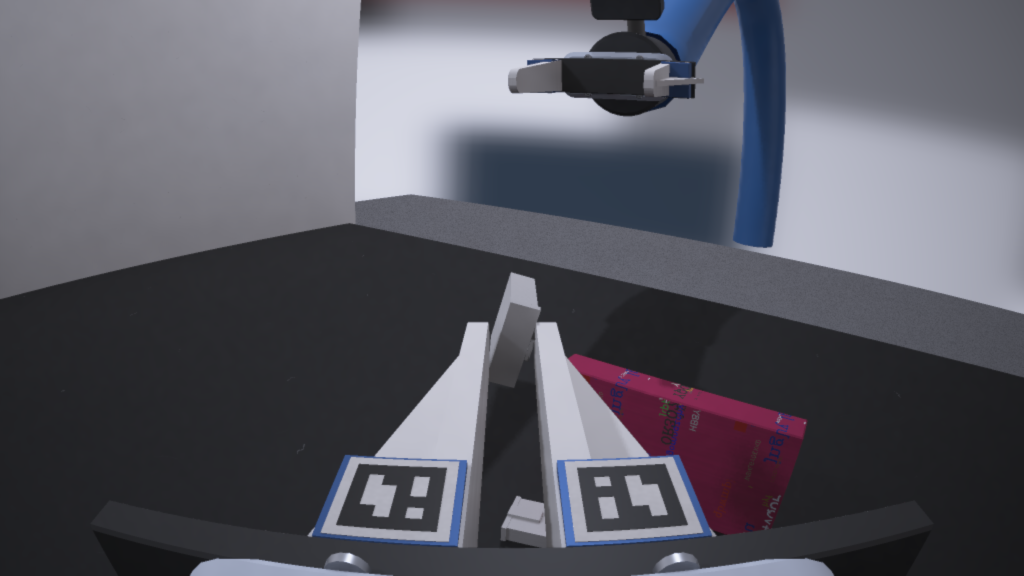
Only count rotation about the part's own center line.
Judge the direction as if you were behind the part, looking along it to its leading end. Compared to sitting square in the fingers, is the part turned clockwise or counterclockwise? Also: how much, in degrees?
16.5° clockwise
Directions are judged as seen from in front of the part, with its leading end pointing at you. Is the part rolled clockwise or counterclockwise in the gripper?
Counterclockwise
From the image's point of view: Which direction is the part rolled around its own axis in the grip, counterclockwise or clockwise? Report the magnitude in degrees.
16.5° clockwise
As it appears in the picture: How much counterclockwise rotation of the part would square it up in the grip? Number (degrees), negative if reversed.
+16.5
